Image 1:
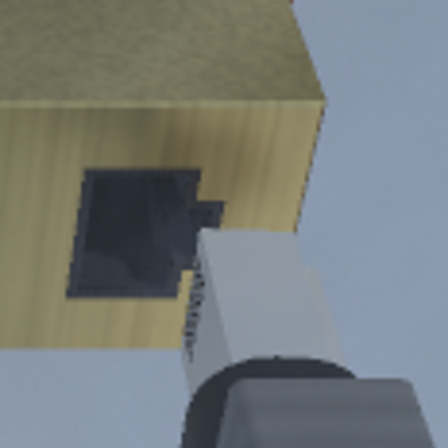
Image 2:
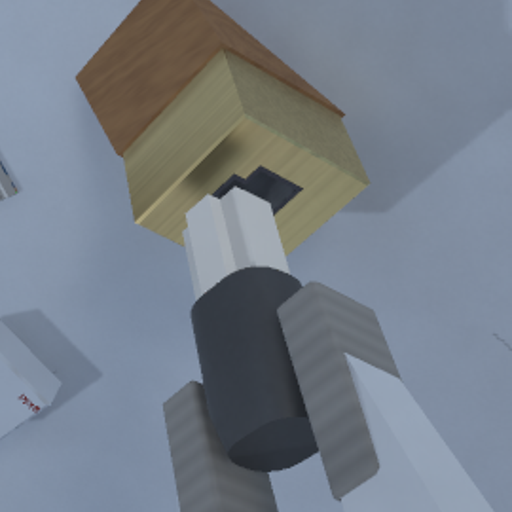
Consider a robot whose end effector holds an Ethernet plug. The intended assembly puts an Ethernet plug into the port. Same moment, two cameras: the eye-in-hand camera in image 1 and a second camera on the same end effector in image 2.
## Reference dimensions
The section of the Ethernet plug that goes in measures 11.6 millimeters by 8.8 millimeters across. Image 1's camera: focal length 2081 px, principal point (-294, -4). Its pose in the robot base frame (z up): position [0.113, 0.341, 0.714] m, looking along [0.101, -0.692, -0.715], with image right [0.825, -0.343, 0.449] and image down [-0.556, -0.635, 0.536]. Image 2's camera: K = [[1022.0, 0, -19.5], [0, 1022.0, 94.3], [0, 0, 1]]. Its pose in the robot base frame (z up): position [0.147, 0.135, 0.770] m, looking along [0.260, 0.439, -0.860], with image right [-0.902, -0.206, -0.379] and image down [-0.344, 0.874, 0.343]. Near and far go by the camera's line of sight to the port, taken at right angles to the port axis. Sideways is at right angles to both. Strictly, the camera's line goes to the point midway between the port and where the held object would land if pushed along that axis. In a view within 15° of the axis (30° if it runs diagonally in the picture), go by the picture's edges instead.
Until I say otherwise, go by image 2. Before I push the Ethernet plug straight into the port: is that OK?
Not yet. Tilt the Ethernet plug's rear end 5 degrees toward the viewer, pivoting on its tip. Shift the Ethernet plug 4.1 mm to the right and 5.1 mm away from the viewer. Then push it straight in.
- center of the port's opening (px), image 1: (131, 235)
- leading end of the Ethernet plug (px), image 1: (235, 289)
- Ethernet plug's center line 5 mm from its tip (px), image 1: (246, 335)
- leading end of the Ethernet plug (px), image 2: (225, 216)
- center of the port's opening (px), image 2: (251, 205)
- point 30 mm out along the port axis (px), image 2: (300, 364)
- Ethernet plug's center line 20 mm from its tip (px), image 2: (252, 330)
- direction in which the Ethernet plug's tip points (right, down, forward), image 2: [0.00, -0.67, 0.74]
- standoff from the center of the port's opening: 6.0 mm
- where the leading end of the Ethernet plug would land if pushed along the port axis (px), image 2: (217, 188)
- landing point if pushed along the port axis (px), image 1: (218, 233)
